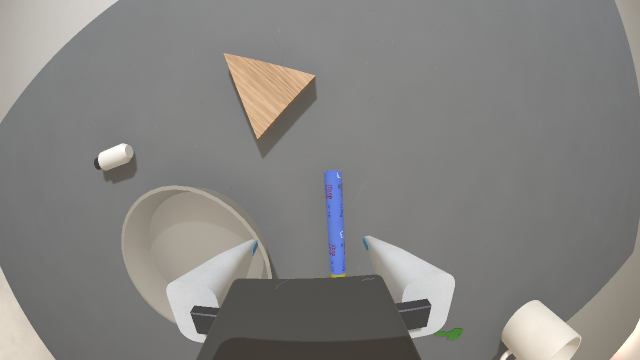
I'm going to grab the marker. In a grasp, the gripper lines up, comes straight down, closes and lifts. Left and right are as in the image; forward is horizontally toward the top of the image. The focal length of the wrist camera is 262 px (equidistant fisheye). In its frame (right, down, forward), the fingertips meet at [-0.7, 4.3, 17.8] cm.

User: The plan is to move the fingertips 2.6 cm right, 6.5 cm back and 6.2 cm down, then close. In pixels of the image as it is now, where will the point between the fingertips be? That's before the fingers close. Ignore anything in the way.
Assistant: [336, 275]

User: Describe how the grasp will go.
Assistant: It's held firmly, and lifts cleanly.
